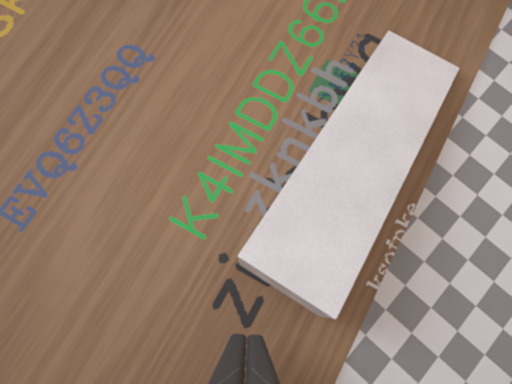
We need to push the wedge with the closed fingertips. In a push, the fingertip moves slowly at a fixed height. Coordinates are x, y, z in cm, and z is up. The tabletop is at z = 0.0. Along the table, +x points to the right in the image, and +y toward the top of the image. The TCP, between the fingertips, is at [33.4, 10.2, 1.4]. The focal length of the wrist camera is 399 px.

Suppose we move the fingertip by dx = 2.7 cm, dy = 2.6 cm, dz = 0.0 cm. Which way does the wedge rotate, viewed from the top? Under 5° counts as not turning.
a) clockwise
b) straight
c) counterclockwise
c
